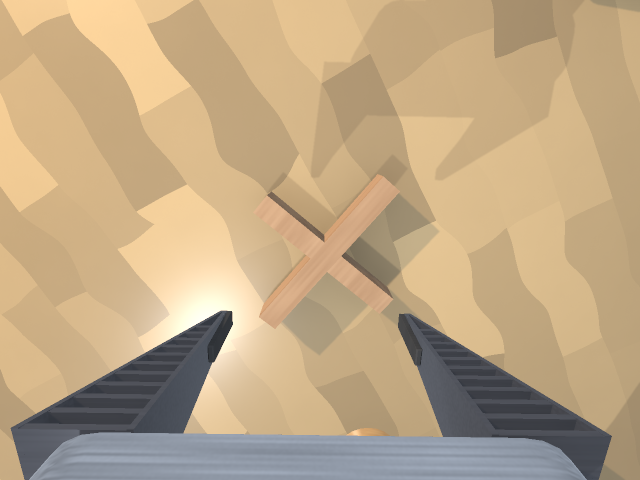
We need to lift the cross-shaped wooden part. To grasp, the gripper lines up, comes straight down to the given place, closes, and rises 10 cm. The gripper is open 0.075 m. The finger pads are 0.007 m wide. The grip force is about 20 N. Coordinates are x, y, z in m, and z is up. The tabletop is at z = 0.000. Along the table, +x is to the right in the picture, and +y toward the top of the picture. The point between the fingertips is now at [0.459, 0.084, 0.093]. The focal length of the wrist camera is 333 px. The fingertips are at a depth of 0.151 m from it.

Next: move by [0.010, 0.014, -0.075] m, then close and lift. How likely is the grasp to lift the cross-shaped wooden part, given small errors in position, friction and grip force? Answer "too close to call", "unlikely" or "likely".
too close to call
